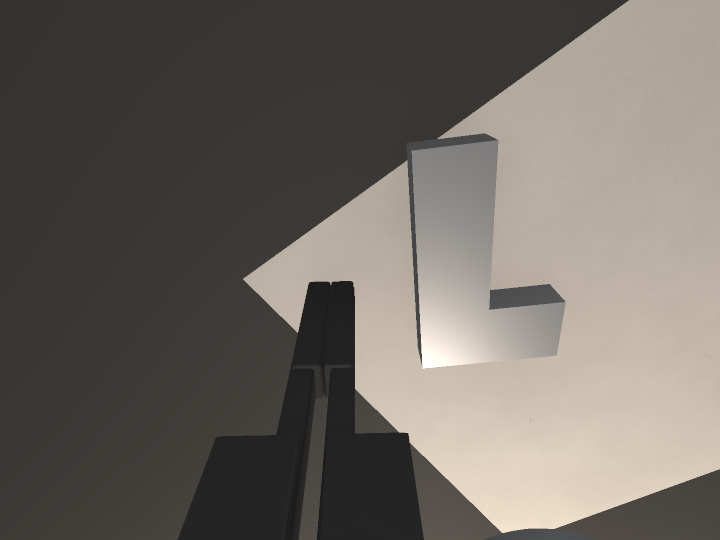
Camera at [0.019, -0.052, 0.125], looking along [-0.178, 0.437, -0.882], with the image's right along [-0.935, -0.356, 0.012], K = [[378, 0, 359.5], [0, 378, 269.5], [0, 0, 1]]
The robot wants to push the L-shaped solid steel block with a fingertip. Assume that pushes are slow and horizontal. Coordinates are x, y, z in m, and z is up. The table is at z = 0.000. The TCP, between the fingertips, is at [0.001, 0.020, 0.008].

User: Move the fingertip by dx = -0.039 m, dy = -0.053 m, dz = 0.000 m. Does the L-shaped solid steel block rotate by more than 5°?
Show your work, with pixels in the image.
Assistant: The push goes from [331, 295] to [501, 199].
In the image, it goes mostly right.
The center of mass is at [467, 279].
The push's line passes above the center of mass.
Pushing right, above the center of mass, turns it clockwise.
Answer: Yes

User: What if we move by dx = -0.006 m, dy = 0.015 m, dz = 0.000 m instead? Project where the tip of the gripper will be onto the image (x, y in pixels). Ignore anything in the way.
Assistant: [334, 332]
